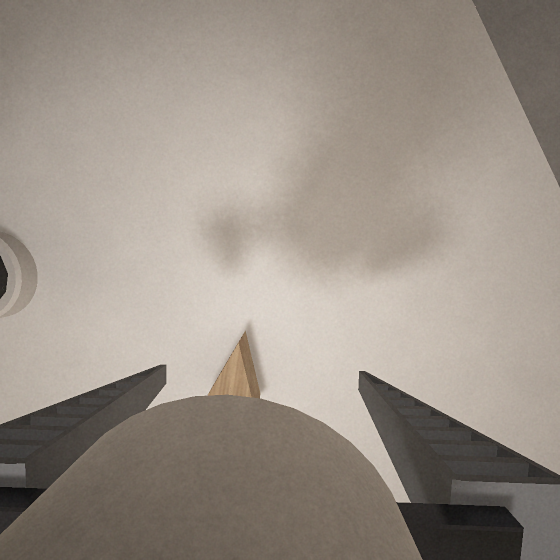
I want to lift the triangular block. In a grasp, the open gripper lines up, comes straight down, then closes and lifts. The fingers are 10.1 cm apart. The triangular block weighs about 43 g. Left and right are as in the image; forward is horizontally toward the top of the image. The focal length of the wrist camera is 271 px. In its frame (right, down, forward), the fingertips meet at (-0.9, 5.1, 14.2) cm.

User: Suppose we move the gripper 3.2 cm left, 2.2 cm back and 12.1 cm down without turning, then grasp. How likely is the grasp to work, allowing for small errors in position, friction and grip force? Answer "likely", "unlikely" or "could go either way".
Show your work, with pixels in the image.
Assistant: Open fingertips: (188, 343) and (291, 346)
Their height above the table: 1.6 cm
Way in: clear.
The fingers overlap it by 2.7 cm from their tips.
Width at the pads: 1.3 cm
Once gripped, the pads press on it about 20° from head-on.
Weight: about 43 g
Center of mass: (235, 379), 3.3 cm horizontally from the middle of where it's gripped
The pads can hold that.
Answer: likely

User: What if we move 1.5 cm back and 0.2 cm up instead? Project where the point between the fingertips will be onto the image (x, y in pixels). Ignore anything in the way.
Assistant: (261, 406)

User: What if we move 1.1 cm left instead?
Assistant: (240, 376)

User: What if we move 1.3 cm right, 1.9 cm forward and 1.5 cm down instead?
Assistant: (287, 334)

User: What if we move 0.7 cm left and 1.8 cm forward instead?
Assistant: (248, 343)
